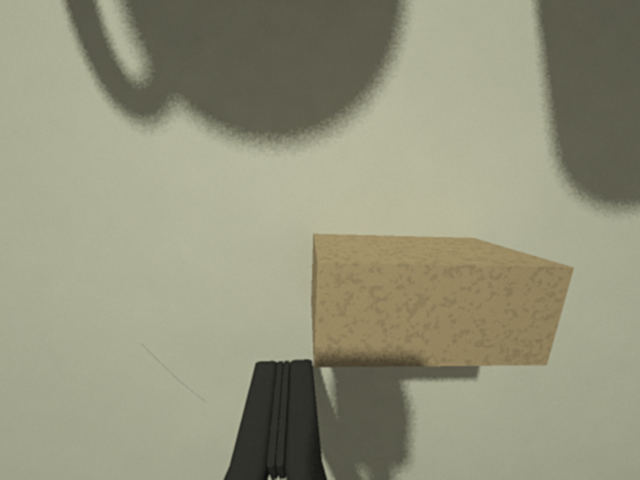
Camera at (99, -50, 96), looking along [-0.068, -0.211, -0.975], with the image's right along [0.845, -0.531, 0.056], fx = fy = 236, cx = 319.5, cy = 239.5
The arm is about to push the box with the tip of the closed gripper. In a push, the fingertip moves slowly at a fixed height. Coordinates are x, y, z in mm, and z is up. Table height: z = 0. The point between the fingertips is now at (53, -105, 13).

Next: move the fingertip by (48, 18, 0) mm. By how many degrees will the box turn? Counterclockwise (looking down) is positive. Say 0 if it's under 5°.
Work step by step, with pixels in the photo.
The push goes from (284, 368) to (363, 271).
In the photo, it goes mostly up.
The center of mass is at (411, 288). Projected to the push's height, it's at (403, 281).
The push's line passes left of the center of mass.
Pushing up, left of the center of mass, turns it clockwise.
Answer: -33

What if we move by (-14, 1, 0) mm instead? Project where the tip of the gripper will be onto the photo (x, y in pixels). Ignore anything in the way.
(254, 383)

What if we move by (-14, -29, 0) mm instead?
(294, 431)

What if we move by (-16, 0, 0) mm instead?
(252, 387)

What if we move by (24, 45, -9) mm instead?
(274, 241)
